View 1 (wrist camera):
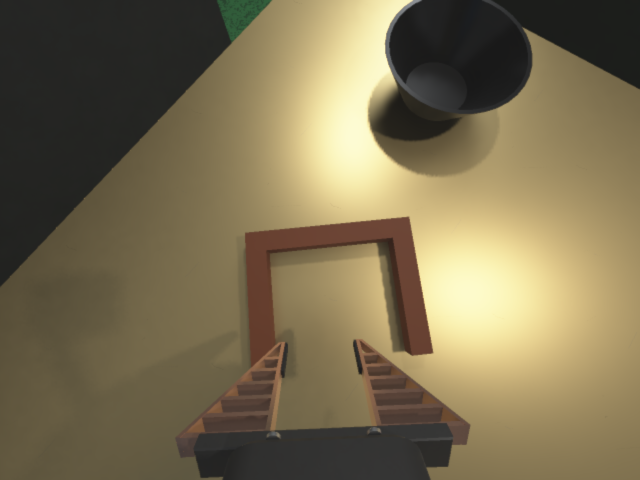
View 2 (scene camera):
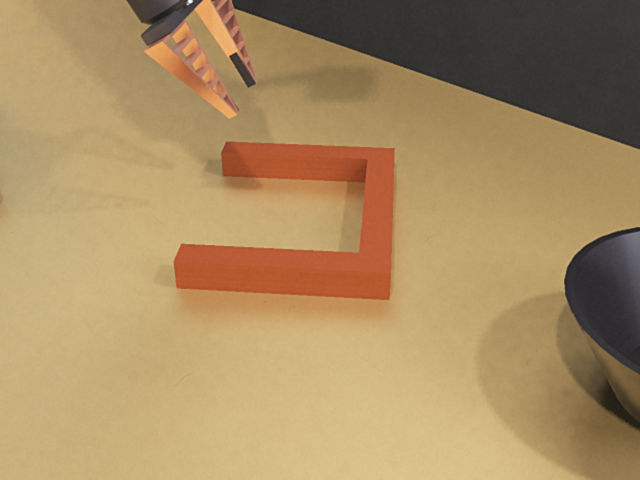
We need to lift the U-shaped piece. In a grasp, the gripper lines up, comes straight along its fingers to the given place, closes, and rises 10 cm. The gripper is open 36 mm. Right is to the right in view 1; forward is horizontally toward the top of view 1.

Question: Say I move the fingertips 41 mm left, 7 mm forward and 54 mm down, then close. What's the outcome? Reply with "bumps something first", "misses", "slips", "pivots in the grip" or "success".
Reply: success

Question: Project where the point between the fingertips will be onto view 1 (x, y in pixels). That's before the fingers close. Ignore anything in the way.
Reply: [265, 321]
